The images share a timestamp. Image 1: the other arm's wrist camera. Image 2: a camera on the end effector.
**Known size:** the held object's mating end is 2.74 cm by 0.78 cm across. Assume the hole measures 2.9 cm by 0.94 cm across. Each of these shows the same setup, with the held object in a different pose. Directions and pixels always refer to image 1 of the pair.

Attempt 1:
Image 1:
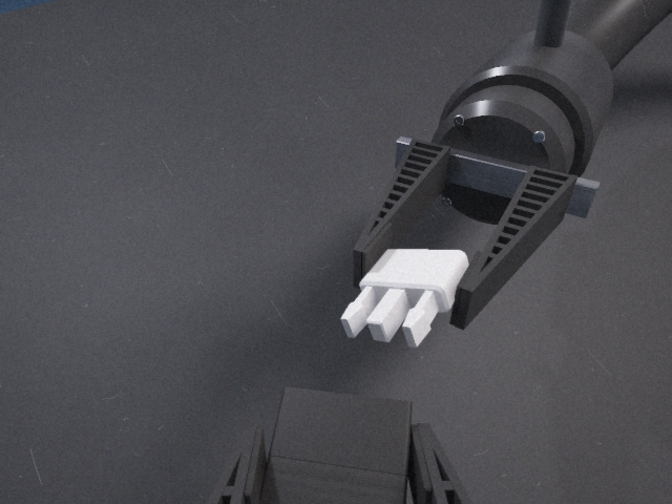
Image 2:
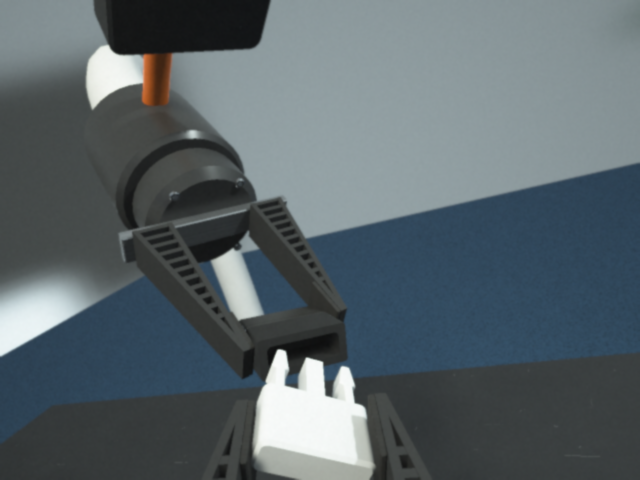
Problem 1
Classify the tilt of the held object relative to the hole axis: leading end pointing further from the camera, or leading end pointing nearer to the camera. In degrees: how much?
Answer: Nearer, 14 degrees
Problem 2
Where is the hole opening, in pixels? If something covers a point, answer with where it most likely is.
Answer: [348, 402]
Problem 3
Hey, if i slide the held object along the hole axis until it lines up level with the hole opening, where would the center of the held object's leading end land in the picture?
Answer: [368, 402]
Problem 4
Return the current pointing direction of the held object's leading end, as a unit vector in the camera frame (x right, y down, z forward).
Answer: [-0.52, 0.55, -0.65]

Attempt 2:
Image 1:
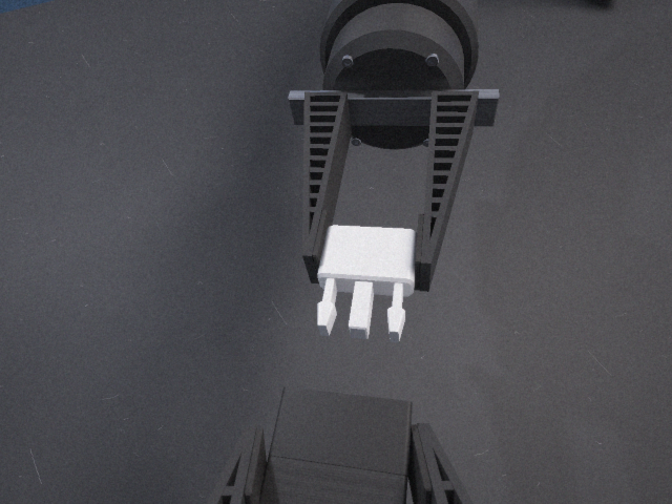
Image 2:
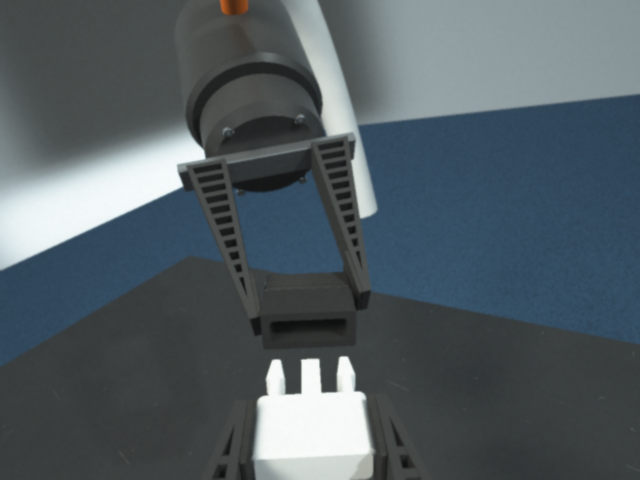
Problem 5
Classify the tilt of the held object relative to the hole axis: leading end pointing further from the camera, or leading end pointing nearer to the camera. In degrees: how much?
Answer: 0 degrees
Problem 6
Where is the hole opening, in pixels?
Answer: [348, 402]
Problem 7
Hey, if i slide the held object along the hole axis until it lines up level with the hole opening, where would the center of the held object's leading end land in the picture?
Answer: [348, 402]
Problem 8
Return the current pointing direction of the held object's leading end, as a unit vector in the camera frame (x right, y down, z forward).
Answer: [-0.15, 0.82, -0.56]

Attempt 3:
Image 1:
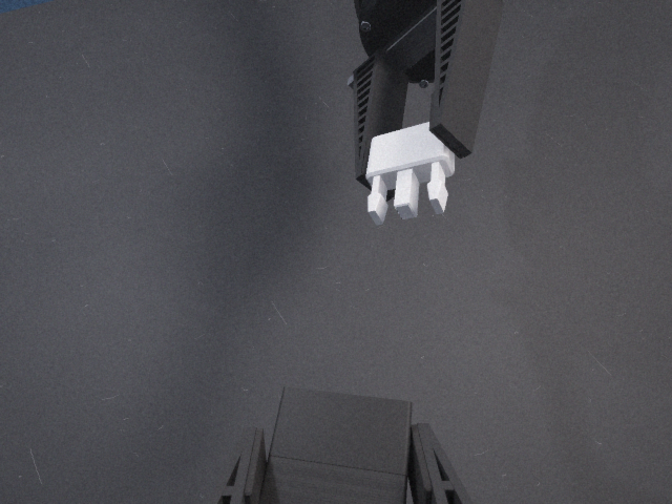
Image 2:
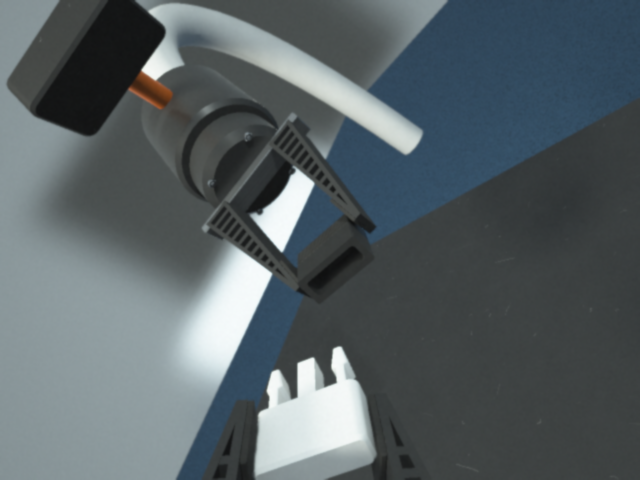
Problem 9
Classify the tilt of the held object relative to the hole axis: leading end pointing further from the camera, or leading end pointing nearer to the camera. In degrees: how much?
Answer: 0 degrees
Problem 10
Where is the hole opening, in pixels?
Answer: [348, 402]
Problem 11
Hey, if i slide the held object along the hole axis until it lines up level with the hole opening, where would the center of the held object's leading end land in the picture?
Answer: [387, 399]
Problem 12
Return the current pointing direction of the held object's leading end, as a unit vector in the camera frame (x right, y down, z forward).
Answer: [-0.15, 0.82, -0.56]
